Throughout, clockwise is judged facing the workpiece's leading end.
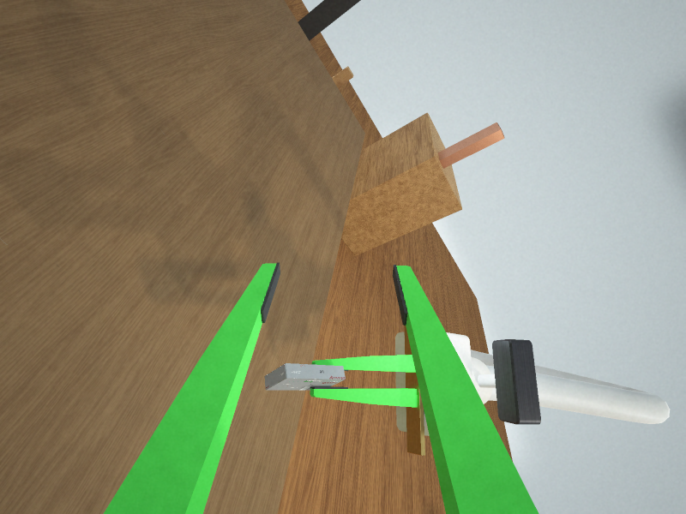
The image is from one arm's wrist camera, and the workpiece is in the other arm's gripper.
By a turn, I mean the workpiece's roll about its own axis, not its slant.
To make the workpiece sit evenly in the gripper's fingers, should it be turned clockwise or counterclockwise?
clockwise
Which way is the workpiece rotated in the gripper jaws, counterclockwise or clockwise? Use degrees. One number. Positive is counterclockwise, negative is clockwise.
18
